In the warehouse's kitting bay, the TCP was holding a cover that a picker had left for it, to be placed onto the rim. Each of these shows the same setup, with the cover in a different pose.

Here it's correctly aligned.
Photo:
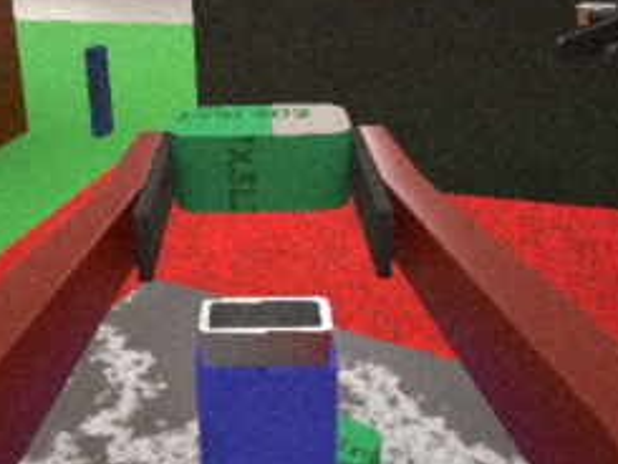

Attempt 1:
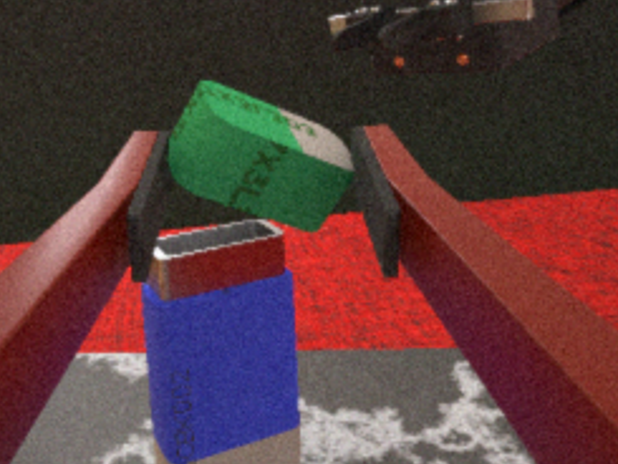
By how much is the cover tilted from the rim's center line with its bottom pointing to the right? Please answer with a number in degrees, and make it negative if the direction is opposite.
-31

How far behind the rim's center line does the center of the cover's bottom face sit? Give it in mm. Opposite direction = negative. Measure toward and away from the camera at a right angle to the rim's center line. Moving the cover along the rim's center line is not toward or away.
-1.0

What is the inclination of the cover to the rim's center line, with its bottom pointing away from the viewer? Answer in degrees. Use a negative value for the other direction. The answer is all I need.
12
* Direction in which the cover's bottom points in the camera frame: [-0.47, 0.83, 0.31]

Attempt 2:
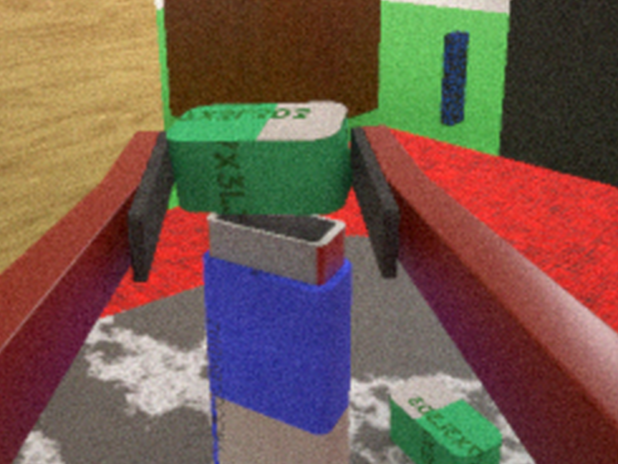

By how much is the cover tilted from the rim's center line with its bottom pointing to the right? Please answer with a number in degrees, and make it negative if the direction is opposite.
6

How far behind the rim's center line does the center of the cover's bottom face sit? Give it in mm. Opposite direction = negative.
-1.9

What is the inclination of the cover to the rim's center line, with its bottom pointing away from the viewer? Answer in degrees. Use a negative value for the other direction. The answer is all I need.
3
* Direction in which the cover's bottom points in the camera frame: [0.14, 0.93, 0.34]

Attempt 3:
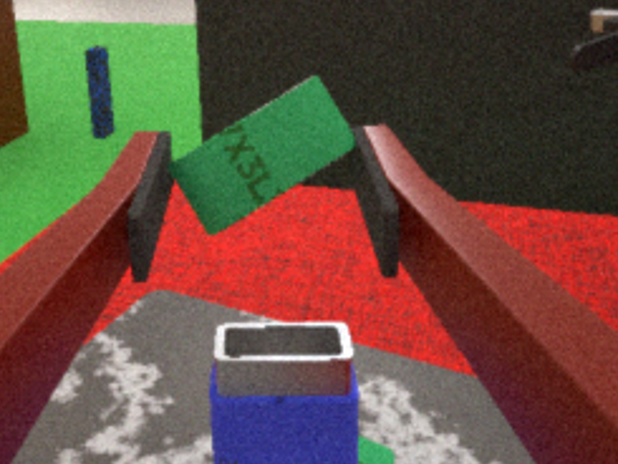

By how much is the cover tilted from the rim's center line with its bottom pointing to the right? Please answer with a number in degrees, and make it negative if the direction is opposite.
30

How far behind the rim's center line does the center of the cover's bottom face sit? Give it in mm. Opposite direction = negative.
4.9

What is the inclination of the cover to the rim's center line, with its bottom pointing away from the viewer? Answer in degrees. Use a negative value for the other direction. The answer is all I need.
-16
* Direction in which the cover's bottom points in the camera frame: [0.52, 0.85, -0.01]

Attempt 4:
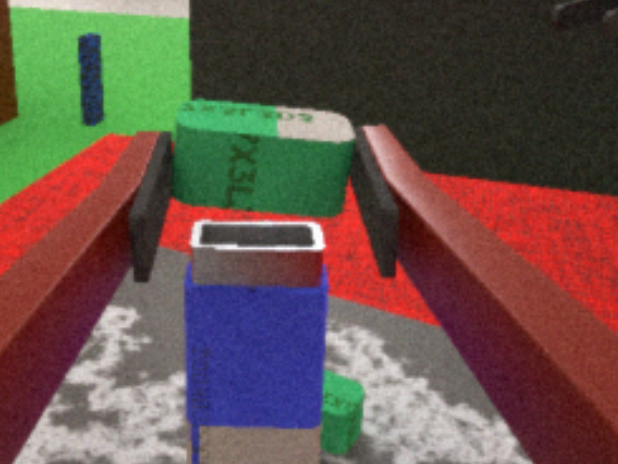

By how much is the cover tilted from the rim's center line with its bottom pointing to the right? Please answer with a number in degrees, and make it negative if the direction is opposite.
-5

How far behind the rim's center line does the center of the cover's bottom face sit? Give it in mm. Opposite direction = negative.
-3.9

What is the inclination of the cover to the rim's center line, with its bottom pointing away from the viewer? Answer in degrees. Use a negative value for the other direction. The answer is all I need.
0
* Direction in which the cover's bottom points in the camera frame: [-0.09, 0.95, 0.30]

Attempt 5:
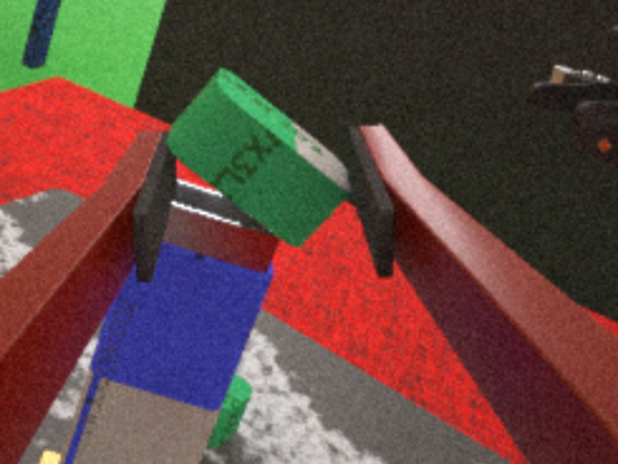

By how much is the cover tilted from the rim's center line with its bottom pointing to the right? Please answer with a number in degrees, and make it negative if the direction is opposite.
-21

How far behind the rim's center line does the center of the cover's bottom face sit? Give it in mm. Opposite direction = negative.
-2.2
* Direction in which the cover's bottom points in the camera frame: [-0.64, 0.73, 0.24]

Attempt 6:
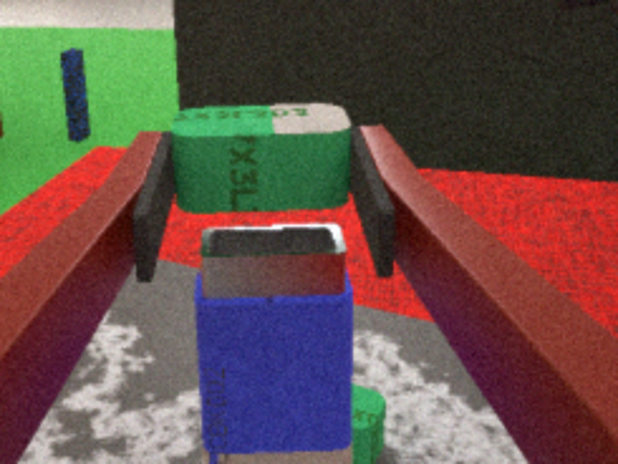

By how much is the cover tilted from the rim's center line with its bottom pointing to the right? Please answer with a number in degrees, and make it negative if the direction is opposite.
0

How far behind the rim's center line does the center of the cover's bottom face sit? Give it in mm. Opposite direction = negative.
8.8

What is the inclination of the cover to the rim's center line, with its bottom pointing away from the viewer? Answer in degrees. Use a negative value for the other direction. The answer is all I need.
0
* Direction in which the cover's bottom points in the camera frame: [0.04, 0.96, 0.28]

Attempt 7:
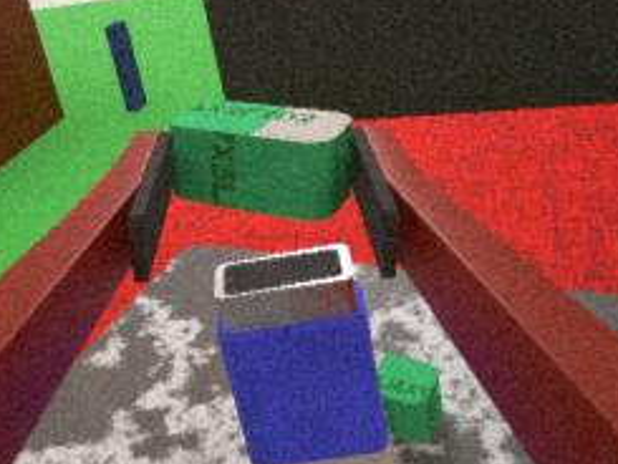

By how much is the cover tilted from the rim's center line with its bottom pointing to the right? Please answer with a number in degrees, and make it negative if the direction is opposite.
-10

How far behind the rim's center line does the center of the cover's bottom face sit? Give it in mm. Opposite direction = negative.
6.2

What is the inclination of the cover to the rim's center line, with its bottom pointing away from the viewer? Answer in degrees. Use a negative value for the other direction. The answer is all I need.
-3
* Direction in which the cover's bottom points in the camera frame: [0.04, 0.96, 0.29]
